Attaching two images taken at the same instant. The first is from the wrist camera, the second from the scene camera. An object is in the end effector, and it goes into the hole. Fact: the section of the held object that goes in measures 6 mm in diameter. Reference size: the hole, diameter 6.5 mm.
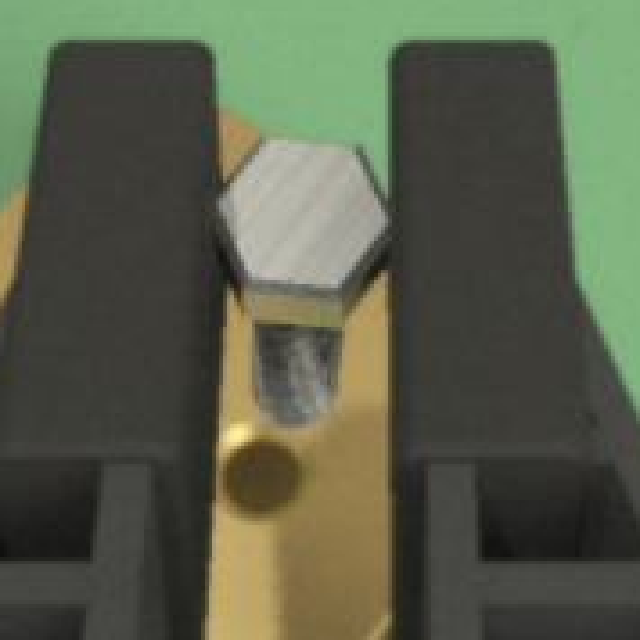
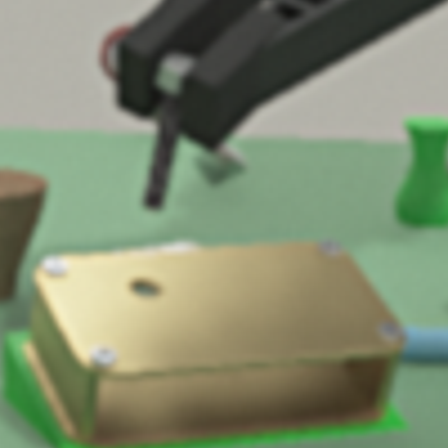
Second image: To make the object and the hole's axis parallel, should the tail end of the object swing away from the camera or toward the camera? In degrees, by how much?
9° toward

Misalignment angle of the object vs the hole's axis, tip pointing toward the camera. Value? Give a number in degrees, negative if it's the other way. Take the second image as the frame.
9

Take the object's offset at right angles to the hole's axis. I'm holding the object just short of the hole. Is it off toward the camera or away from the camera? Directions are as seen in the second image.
It's off away from the camera.

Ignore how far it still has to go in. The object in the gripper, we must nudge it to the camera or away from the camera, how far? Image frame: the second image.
To the camera, 4 mm.

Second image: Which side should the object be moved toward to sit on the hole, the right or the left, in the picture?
right

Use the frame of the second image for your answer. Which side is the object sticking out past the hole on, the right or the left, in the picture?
left
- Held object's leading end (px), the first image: [294, 389]
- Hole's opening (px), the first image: [260, 470]
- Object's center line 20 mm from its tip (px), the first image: [298, 302]
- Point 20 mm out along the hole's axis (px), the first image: [249, 360]
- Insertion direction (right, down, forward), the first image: [0.00, 0.52, 0.85]
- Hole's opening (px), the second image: [145, 287]
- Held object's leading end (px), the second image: [152, 207]
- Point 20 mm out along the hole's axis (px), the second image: [157, 217]
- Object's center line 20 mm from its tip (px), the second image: [169, 128]
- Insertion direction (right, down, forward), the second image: [-0.12, 0.81, 0.58]
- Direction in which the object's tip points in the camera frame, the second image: [-0.18, 0.88, 0.44]
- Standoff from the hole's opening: 20 mm
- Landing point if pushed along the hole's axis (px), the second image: [139, 278]
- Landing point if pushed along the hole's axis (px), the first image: [301, 498]

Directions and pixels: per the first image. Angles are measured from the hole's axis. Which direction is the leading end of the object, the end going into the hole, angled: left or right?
left

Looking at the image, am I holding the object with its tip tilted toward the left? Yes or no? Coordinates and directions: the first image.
Yes
